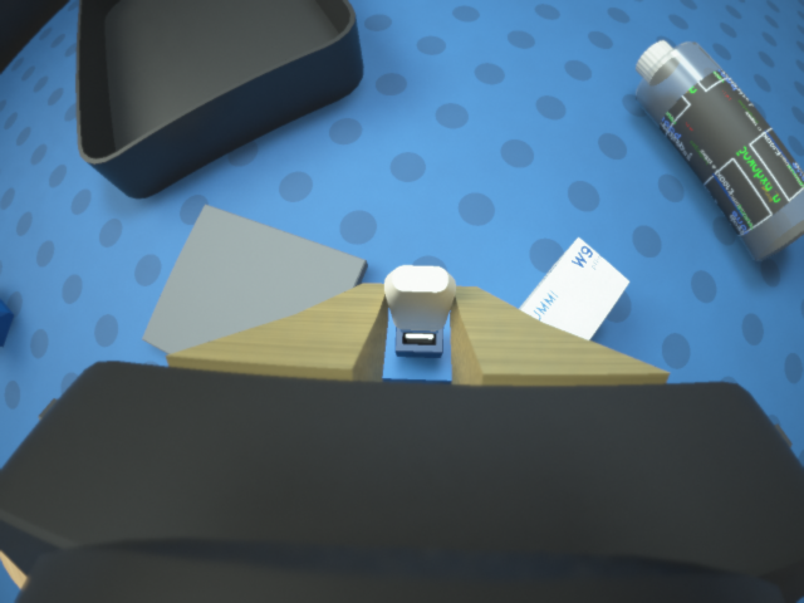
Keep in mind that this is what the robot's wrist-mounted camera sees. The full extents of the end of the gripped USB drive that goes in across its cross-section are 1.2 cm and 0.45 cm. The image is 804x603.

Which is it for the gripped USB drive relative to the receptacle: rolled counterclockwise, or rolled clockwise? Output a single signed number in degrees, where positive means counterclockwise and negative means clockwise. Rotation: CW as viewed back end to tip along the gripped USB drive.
0
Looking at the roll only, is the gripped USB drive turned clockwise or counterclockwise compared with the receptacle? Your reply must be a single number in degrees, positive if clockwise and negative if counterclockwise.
0
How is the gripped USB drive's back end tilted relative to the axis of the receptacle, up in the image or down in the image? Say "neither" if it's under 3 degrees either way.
neither
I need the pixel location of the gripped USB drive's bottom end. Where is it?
[419, 325]
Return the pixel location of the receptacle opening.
[419, 338]
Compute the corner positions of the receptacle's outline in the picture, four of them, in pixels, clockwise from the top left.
[402, 330], [436, 331], [436, 345], [401, 344]
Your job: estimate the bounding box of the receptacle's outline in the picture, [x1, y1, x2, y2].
[401, 330, 436, 345]
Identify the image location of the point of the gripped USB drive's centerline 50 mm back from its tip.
[420, 280]
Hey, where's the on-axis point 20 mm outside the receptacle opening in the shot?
[419, 328]
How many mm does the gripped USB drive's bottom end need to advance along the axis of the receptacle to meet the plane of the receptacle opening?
Unclear when looking along the axis: roughly 16 to 33 mm. A look from the side would help.
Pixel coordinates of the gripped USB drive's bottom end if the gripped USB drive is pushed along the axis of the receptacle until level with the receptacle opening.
[419, 337]
